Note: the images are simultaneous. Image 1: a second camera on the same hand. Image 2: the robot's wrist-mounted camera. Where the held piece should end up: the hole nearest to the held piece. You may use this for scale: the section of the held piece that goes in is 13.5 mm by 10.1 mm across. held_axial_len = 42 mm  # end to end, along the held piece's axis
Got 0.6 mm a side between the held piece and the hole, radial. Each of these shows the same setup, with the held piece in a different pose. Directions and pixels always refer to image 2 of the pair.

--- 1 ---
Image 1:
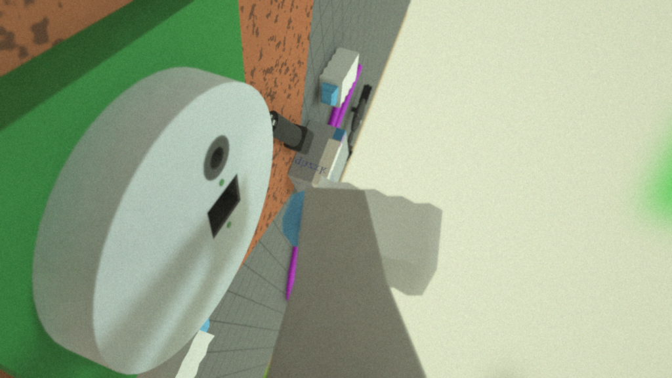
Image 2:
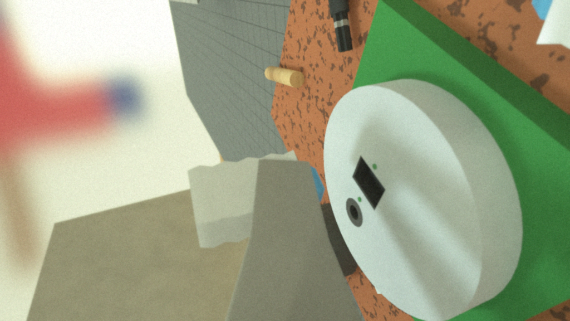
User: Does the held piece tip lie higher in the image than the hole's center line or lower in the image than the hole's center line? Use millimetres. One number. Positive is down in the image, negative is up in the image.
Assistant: -4

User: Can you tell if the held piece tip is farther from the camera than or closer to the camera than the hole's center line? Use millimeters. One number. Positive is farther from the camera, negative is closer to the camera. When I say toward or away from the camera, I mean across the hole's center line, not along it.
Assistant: 2

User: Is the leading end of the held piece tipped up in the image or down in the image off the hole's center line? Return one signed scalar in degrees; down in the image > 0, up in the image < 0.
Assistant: 5

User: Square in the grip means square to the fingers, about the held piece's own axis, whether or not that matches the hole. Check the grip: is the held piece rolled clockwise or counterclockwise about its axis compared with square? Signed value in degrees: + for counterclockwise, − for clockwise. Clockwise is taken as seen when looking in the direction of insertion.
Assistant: 0

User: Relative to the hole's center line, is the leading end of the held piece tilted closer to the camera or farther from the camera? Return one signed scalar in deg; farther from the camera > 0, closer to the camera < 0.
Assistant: -3

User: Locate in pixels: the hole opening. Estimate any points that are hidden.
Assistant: (367, 182)

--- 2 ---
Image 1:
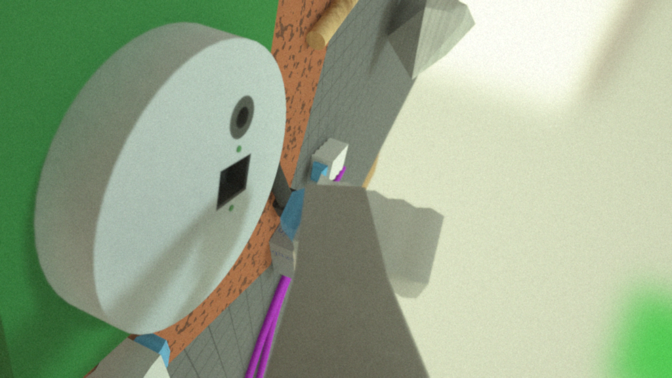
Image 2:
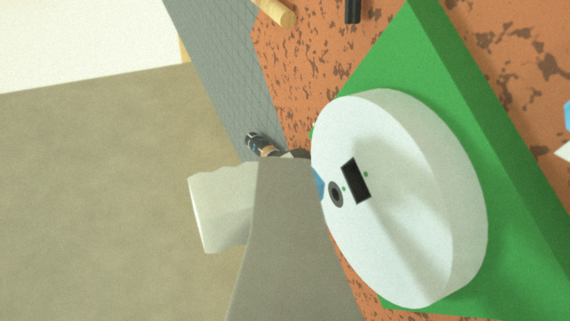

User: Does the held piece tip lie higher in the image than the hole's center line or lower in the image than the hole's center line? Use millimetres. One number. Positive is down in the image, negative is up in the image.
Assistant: -4

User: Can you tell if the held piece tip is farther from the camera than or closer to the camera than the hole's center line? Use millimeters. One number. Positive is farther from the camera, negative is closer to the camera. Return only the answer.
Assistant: -4

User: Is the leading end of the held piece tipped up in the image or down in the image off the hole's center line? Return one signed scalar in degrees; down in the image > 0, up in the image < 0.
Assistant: 3

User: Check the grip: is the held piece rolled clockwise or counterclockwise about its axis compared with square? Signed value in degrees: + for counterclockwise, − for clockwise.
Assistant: 13

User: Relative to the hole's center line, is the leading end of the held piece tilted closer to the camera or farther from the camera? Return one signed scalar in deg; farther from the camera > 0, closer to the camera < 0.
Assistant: -2

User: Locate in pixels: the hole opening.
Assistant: (355, 181)
